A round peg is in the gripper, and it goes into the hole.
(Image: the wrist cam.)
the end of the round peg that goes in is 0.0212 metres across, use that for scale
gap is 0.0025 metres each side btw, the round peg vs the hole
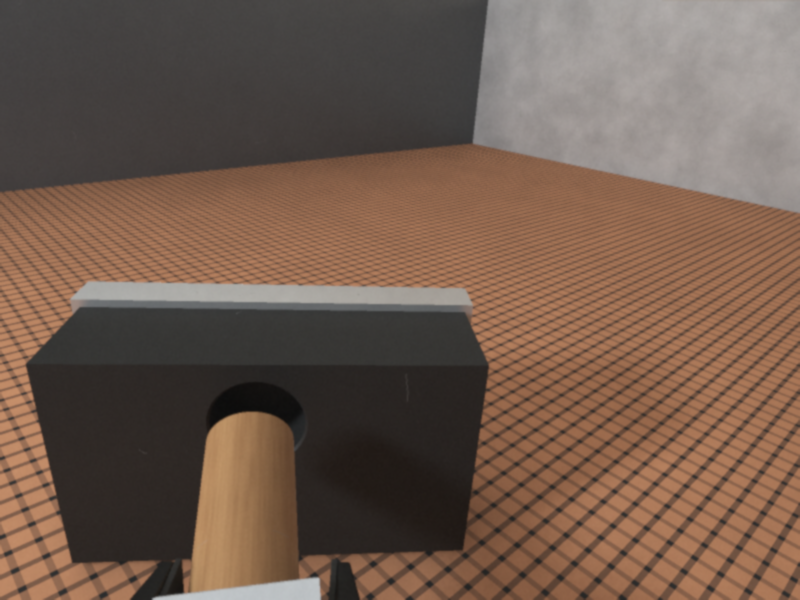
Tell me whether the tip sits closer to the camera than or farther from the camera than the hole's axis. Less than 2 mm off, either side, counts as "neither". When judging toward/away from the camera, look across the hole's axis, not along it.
closer
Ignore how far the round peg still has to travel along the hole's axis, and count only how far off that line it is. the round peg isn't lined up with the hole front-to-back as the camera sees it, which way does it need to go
back, away from the camera
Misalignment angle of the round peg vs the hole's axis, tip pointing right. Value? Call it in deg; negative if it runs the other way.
-7.4
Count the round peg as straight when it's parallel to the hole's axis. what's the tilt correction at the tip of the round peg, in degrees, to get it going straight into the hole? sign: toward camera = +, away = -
-8.2°
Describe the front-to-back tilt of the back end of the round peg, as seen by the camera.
Leaning away from the camera
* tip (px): [250, 442]
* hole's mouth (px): [257, 424]
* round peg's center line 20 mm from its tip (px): [248, 510]
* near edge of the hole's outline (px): [265, 384]
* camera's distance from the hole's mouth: 17.0 cm
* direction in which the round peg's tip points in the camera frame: [-0.18, -0.56, 0.81]
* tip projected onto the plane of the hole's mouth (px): [258, 407]
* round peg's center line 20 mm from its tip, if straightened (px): [238, 500]
